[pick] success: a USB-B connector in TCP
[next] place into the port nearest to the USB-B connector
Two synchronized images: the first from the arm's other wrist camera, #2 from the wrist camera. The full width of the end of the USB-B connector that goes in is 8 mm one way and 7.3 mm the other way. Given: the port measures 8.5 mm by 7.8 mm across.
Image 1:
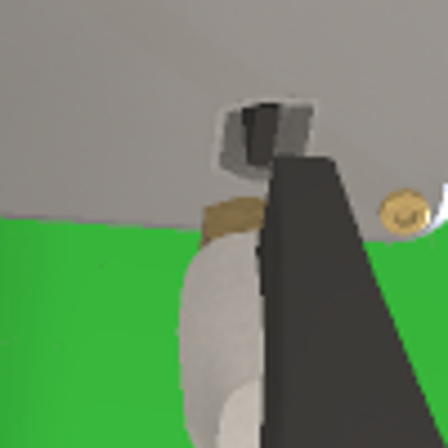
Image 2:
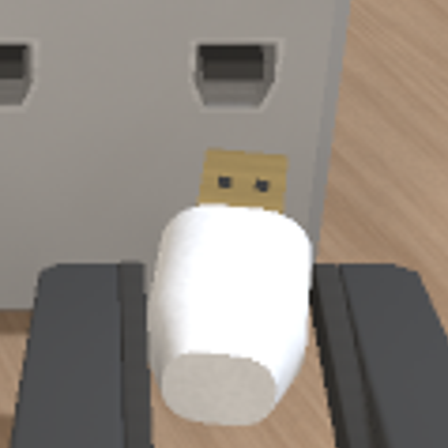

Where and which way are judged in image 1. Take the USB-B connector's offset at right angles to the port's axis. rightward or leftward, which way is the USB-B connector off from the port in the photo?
leftward

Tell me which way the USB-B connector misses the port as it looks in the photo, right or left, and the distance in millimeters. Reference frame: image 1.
Left, 3 millimeters

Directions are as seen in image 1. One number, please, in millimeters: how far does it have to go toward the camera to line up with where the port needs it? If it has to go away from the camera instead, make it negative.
-1 mm

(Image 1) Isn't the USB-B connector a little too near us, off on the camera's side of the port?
Yes

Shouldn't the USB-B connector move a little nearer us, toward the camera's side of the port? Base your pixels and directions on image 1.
No

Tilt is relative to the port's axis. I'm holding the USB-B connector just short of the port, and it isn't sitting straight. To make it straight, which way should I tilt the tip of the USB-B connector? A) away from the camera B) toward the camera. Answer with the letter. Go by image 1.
B

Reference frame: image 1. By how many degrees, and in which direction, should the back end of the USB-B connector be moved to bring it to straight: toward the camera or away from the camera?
9°, away from the camera

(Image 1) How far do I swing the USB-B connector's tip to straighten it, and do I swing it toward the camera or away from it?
9°, toward the camera
